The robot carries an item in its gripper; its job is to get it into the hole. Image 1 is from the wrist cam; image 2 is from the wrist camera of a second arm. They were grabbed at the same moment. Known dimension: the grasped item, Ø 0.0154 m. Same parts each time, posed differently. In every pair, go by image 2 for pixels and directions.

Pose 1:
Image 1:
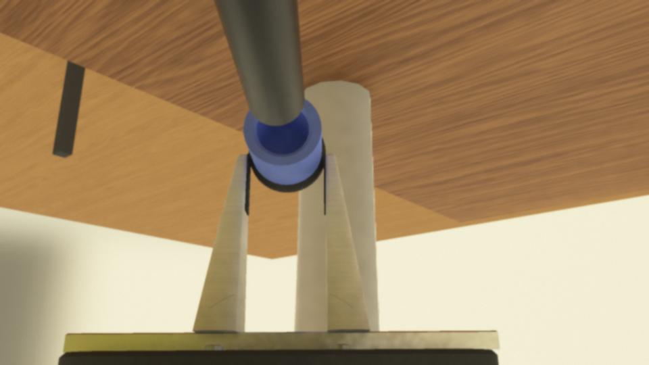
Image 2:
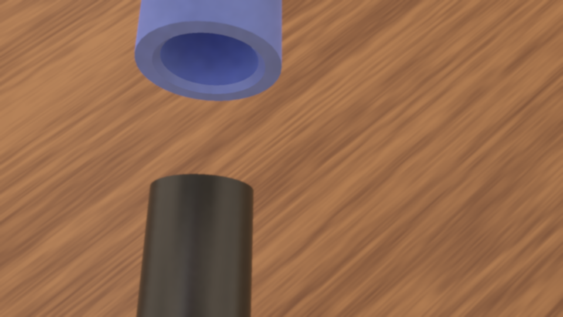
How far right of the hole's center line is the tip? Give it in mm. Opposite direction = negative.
0.1
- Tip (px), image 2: x=202, y=190
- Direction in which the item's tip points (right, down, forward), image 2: [0.00, -0.93, 0.36]

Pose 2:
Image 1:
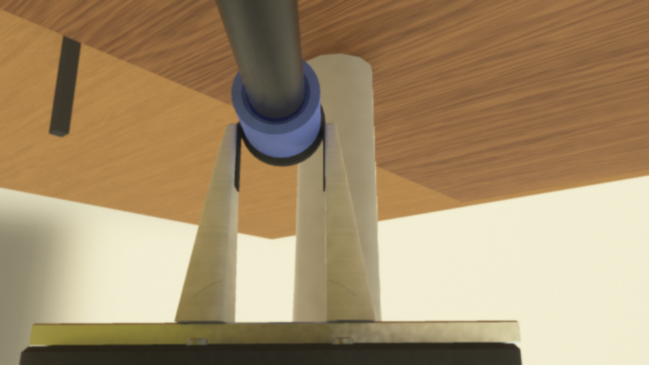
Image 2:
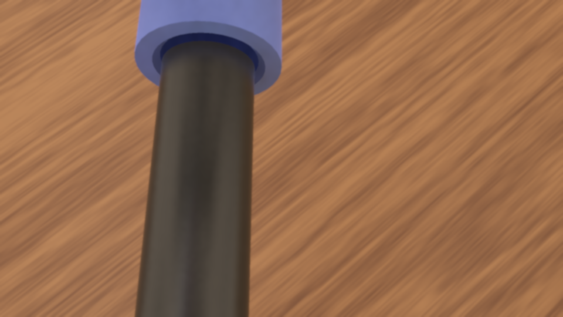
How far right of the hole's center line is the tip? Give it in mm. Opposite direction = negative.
-0.1
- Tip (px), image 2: x=208, y=68
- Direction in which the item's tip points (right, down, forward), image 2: [0.00, -0.93, 0.36]

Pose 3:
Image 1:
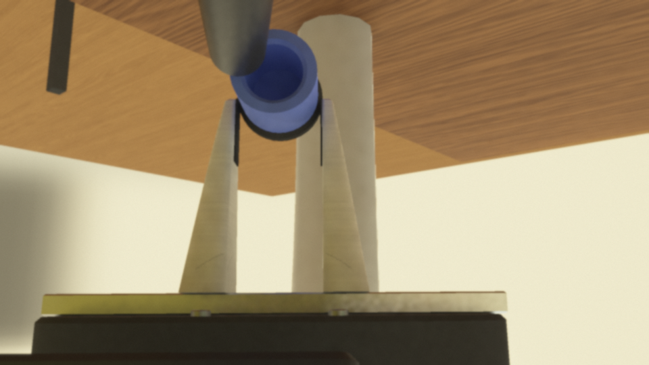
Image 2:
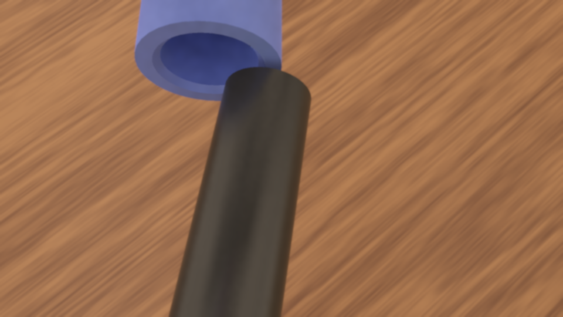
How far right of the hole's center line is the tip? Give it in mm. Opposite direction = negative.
10.1
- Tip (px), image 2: x=267, y=94
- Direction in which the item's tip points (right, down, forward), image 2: [0.14, -0.88, 0.45]
